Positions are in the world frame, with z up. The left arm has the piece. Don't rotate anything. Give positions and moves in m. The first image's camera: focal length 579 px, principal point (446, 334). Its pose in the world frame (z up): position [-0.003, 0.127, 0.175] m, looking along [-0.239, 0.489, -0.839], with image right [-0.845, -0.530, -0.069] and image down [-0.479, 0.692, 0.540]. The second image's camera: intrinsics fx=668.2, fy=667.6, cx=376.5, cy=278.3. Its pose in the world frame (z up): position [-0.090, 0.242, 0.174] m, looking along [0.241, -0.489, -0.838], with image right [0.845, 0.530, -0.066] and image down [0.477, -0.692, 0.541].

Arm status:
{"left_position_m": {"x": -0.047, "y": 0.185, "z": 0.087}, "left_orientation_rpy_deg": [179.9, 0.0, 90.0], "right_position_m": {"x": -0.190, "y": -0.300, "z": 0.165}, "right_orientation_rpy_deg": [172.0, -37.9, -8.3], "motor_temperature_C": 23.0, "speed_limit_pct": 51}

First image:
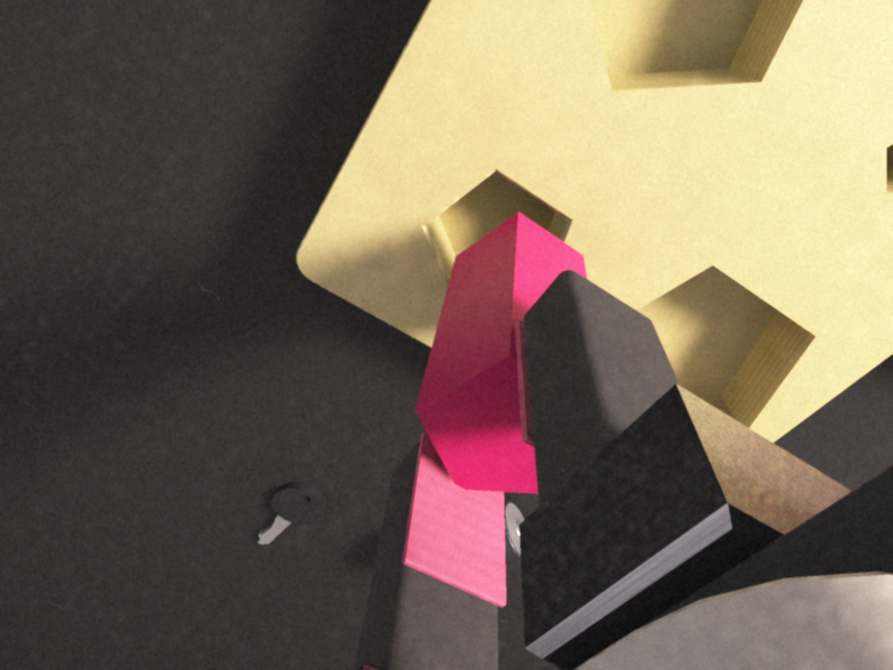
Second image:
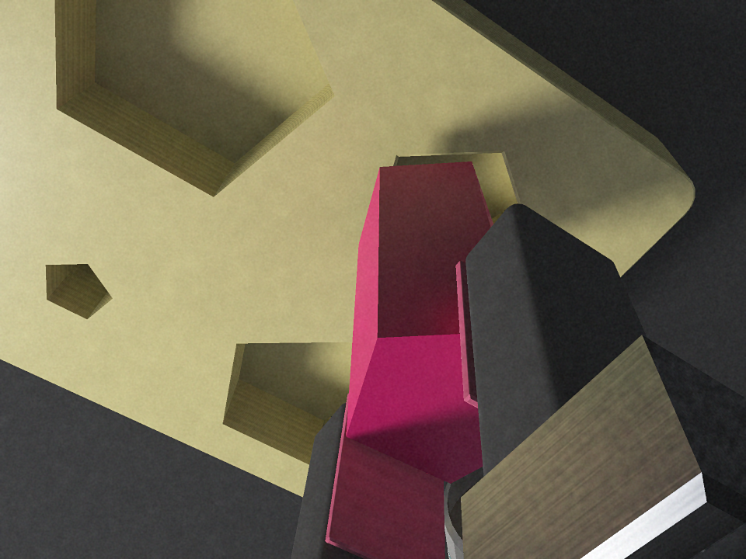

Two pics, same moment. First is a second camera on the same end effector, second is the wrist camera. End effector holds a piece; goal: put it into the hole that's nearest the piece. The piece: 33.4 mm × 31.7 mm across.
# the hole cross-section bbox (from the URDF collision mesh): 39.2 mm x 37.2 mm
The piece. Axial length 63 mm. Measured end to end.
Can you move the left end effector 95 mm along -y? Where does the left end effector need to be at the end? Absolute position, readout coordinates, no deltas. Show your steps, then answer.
Now at {"x": -0.047, "y": 0.185, "z": 0.087}
Move by {"x": 0.000, "y": -0.095, "z": 0.000}
x: -0.047 + 0.000 = -0.047
y: 0.185 - 0.095 = 0.090
z: 0.087 + 0.000 = 0.087
Answer: {"x": -0.047, "y": 0.090, "z": 0.087}
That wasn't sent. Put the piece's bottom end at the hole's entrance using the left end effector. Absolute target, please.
{"x": -0.040, "y": 0.185, "z": 0.078}
